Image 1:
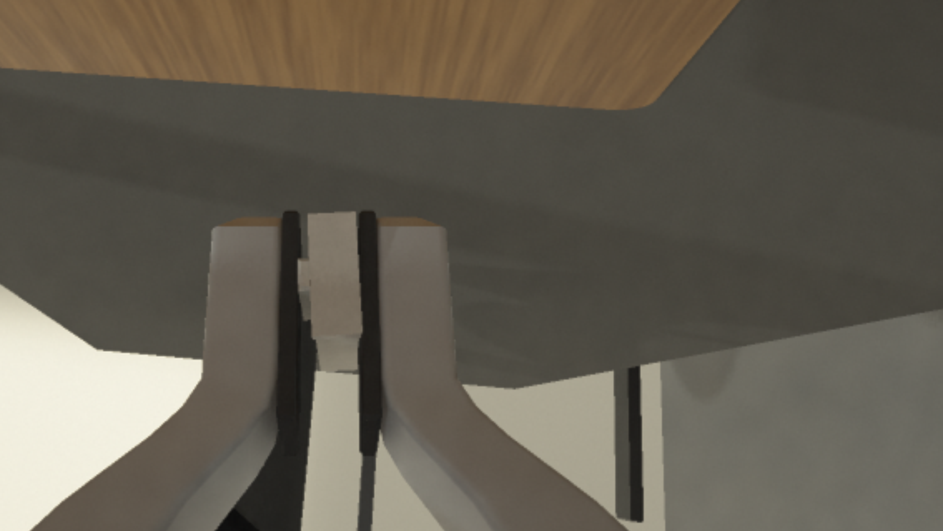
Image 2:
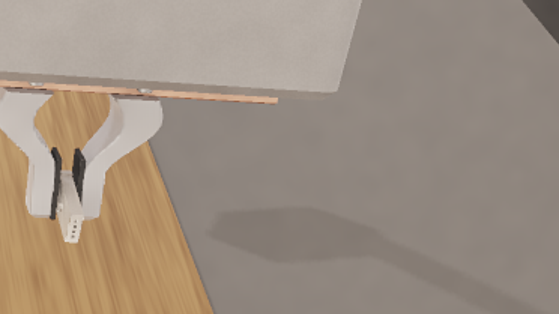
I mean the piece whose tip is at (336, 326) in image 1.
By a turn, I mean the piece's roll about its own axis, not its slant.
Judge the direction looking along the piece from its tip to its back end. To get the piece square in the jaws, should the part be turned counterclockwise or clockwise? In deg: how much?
counterclockwise, 3 degrees
